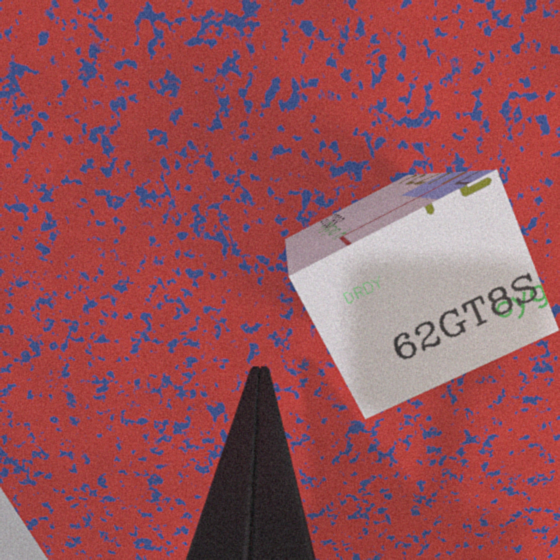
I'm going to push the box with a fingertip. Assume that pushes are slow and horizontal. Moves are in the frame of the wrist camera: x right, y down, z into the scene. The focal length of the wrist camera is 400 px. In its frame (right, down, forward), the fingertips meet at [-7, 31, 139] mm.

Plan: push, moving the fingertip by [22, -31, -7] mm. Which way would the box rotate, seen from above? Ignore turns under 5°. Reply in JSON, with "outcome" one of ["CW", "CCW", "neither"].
{"outcome": "CW"}

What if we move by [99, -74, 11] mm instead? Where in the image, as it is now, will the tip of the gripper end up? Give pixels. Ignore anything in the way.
[523, 166]

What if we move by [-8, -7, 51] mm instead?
[249, 331]
